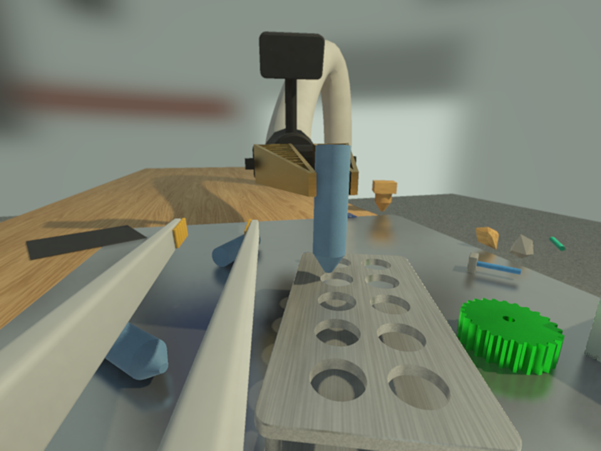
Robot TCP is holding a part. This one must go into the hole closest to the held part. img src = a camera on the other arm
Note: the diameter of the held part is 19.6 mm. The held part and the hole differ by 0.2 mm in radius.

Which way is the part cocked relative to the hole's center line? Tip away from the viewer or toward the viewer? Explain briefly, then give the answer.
If it were straight, the part would be seen about 66° from end-on
It's seen about 70° from end-on
Its top leans 70 - 66 = 4° away from the viewer, so its tip points toward the viewer
So: Toward
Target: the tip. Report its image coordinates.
[328, 271]
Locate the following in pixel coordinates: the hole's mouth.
[336, 278]
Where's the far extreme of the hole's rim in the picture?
[336, 272]
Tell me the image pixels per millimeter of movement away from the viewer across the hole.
0.7
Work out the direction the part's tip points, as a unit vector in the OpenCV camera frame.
[-0.02, 0.98, 0.20]
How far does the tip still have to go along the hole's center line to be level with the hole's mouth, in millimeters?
5.1 mm
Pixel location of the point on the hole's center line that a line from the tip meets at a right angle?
[337, 270]
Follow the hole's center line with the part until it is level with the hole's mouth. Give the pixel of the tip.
[328, 279]
